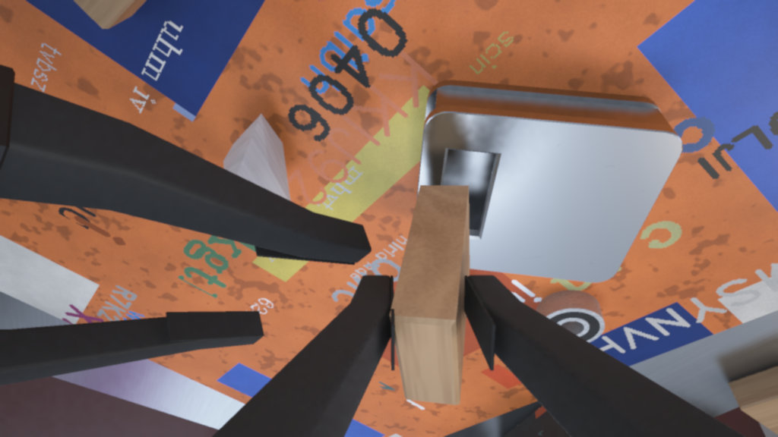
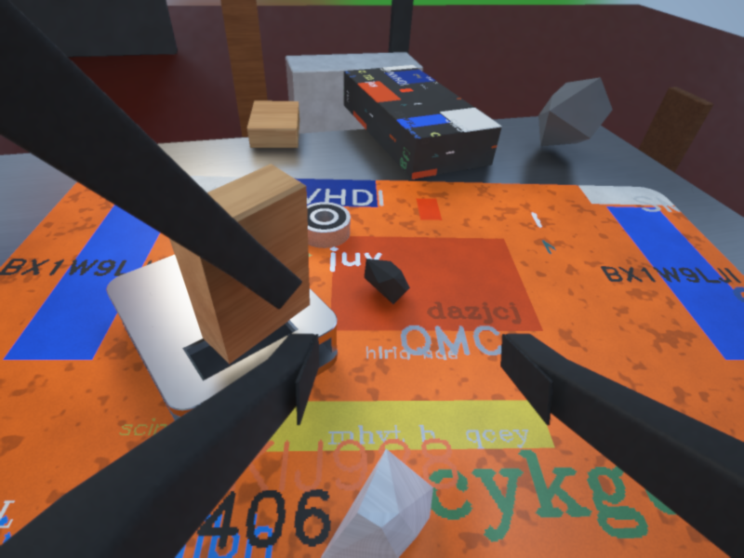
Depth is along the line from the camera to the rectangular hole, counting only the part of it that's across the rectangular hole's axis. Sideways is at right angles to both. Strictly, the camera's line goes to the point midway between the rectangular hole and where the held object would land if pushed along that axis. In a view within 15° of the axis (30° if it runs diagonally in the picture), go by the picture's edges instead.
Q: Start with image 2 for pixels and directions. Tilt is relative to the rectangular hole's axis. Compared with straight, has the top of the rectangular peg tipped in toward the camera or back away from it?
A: It has tipped 4 degrees in toward the camera.
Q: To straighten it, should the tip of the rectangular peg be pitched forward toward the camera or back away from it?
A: The tip should be pitched forward toward the camera.
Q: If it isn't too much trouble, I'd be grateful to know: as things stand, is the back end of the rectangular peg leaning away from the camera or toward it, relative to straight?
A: Toward
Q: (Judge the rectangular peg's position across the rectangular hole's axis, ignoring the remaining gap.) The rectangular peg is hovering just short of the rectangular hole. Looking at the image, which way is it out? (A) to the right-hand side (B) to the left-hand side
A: A
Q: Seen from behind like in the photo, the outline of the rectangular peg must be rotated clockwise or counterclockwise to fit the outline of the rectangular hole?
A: clockwise
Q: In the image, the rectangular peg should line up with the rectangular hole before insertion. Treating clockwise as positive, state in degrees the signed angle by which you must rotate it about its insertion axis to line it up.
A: +9°
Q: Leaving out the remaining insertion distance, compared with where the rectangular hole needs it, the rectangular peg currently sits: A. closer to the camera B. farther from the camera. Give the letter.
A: A
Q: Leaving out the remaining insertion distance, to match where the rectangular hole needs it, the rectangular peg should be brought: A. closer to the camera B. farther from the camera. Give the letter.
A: B
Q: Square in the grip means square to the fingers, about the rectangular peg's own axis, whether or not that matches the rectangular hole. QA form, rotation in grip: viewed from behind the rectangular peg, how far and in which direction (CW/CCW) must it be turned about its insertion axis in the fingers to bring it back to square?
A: 7° CW
